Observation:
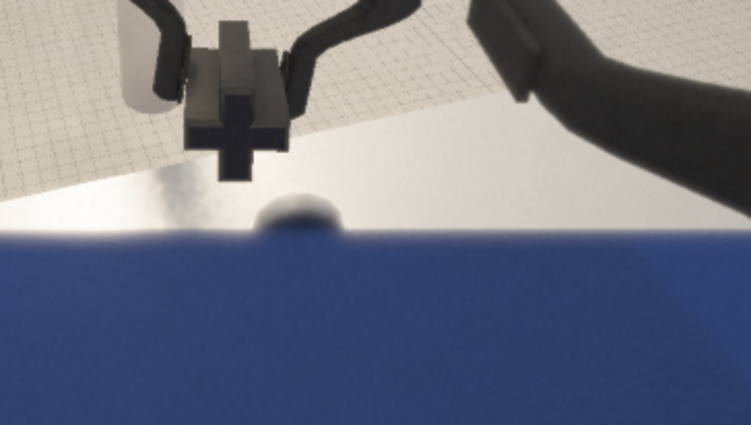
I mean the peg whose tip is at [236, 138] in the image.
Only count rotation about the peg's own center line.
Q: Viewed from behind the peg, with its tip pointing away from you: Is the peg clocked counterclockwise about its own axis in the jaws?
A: No

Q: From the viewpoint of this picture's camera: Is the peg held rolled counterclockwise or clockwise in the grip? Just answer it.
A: Counterclockwise

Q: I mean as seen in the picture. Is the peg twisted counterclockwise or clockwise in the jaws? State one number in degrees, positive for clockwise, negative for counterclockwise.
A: -9

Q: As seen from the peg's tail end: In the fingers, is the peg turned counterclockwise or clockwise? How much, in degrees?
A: Clockwise, 9 degrees
